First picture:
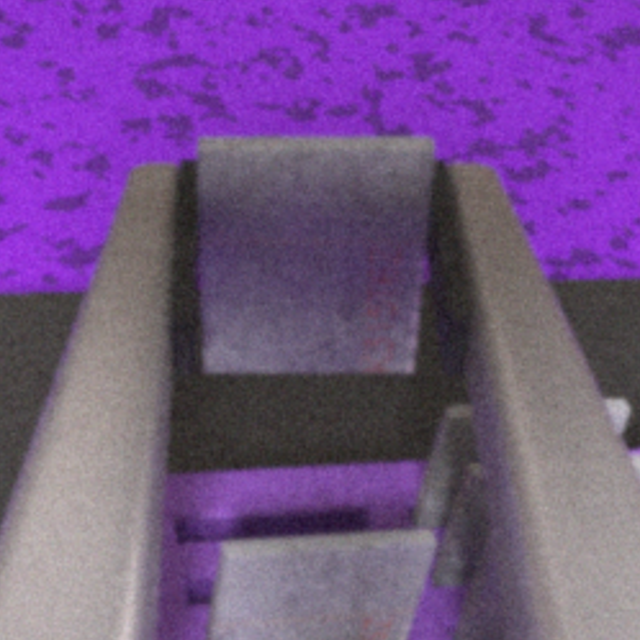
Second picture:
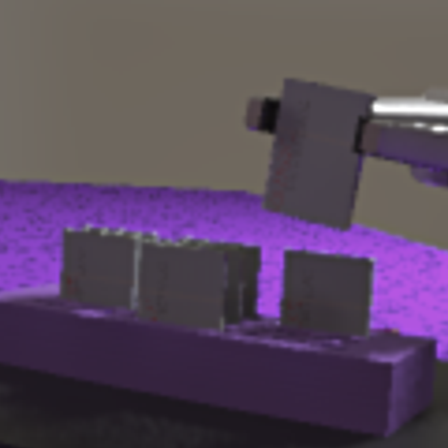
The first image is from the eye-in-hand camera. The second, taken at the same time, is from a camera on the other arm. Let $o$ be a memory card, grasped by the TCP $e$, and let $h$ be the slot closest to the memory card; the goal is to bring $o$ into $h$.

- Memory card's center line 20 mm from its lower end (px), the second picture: (319, 136)
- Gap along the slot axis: 28.5 mm
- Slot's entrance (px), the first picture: (274, 523)
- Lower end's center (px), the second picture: (304, 220)
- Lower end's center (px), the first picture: (308, 366)
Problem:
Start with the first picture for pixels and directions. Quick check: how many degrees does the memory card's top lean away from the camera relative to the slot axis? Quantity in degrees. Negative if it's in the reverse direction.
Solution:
-2
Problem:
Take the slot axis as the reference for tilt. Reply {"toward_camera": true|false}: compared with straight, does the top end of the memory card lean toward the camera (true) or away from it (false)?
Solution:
{"toward_camera": true}
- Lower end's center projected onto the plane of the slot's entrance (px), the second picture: (295, 339)
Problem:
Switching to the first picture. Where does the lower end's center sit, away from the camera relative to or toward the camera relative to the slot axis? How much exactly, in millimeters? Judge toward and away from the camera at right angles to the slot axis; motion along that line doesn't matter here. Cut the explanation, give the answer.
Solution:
0.6 mm toward
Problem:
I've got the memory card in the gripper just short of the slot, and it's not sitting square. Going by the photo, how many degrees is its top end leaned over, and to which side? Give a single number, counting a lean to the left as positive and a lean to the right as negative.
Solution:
7°
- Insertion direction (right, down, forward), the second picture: [-0.06, 0.99, 0.12]
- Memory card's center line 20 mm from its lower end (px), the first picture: (312, 233)
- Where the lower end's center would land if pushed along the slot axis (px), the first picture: (274, 527)
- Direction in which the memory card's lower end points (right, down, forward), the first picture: [0.00, 0.78, 0.63]
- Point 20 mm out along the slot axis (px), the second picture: (300, 256)
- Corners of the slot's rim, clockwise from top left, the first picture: (173, 518), (366, 506), (373, 528), (177, 541)
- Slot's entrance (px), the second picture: (294, 340)
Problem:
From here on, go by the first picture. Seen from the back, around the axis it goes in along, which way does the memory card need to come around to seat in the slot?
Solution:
Counterclockwise
